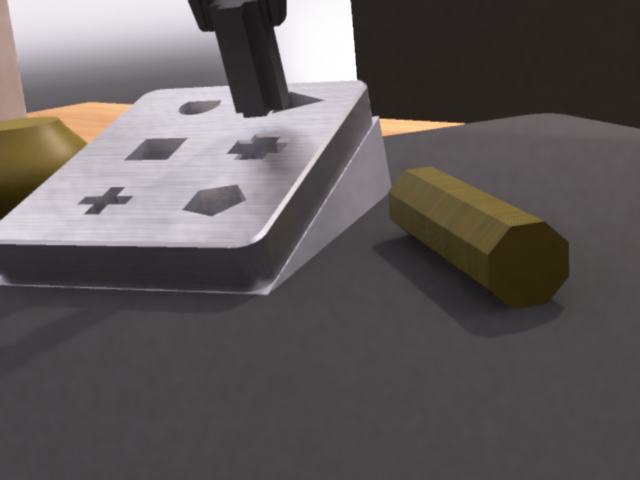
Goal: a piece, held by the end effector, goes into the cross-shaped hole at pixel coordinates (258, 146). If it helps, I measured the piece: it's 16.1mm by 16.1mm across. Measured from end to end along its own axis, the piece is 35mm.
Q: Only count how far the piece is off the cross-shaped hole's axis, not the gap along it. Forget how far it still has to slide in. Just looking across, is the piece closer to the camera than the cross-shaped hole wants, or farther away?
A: farther away
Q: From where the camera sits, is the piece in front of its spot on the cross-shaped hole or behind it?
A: behind
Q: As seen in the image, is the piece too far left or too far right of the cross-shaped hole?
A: Too far right
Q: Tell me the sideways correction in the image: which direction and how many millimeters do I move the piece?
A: Left, 4.0 mm
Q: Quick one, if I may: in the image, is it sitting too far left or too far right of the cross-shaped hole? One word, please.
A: right
